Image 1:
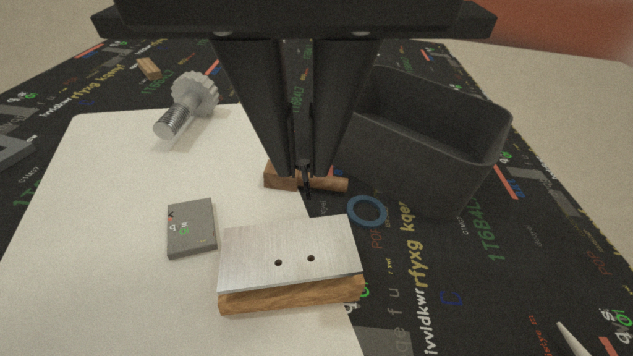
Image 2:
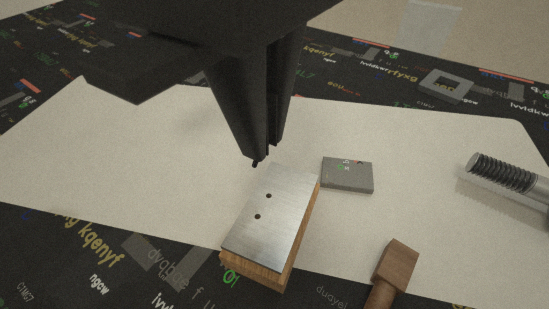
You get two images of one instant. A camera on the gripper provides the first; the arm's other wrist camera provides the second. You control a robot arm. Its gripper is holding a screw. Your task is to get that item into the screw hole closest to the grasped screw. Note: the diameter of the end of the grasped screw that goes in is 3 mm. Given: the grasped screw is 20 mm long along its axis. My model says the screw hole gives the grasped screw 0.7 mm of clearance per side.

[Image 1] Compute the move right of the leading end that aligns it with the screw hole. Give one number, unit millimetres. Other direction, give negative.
0.1
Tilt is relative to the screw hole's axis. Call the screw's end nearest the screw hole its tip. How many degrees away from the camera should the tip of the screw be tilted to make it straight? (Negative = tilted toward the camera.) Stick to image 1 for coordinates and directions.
15°
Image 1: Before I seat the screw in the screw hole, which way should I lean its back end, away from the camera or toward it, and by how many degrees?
Toward the camera, by 15 degrees.
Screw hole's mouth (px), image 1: (310, 258)
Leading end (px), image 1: (309, 198)
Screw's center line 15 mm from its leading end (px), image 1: (304, 171)
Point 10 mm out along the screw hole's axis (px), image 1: (310, 249)
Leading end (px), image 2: (254, 166)
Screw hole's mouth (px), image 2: (257, 216)
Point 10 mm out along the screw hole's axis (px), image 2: (256, 208)
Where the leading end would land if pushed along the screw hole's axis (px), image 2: (258, 216)
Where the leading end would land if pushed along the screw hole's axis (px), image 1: (310, 257)
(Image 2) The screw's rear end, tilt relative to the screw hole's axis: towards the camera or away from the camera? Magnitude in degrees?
Unclear from this view: probably between 16 degrees towards and 20 degrees away. I'd look again from closer, or from another side.
